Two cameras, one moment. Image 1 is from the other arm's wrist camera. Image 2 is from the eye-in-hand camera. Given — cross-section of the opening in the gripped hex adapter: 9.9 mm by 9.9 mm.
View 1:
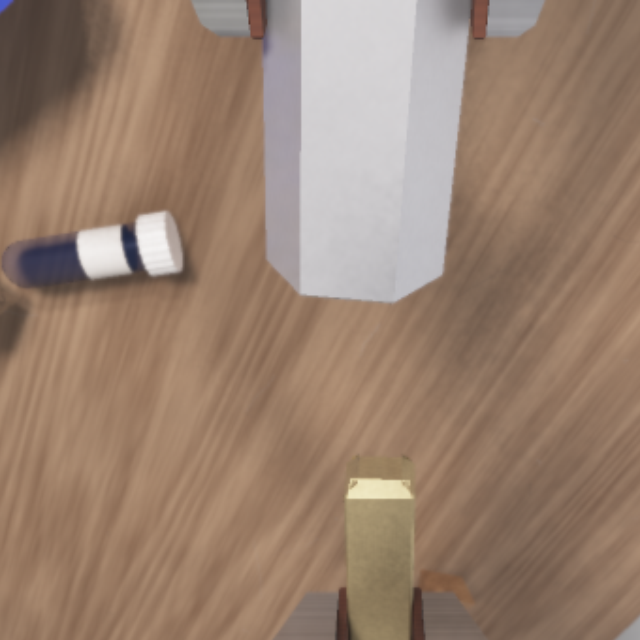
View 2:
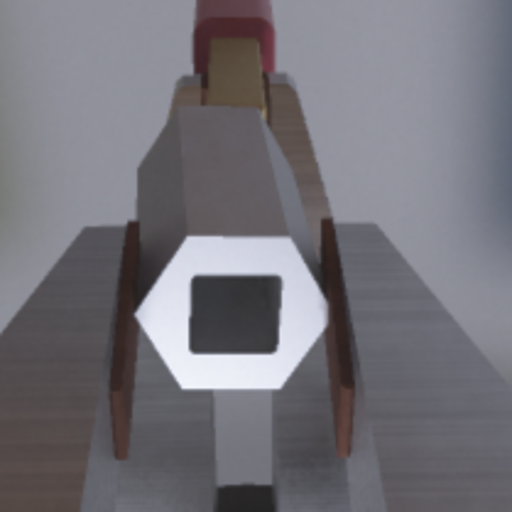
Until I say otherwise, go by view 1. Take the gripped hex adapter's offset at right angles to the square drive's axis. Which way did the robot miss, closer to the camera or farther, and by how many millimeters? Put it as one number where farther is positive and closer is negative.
+4.5 mm
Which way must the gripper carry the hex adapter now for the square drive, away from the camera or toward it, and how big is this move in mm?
Toward the camera, 4.5 mm.
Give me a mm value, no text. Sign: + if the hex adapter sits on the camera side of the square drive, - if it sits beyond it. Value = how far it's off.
-4.5
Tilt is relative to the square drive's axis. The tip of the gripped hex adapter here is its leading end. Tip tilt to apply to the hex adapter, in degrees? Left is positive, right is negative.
-3°
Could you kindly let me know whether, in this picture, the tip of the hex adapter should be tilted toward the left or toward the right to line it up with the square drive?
The tip should be tilted toward the right.
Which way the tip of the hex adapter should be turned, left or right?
It should be turned to the right.
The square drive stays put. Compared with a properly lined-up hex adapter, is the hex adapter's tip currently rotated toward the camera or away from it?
The tip is rotated 2° away from the camera.
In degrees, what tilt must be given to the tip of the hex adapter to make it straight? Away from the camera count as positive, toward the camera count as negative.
-2°
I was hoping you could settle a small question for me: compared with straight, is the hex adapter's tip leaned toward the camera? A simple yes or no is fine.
No
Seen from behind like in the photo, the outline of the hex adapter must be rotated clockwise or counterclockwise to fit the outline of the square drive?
counterclockwise
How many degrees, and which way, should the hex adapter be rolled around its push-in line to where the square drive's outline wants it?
3° counterclockwise.
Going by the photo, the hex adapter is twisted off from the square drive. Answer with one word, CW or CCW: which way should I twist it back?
CCW
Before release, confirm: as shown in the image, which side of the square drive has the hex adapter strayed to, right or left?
Left
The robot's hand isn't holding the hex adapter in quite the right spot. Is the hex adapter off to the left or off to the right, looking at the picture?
It's off to the left.
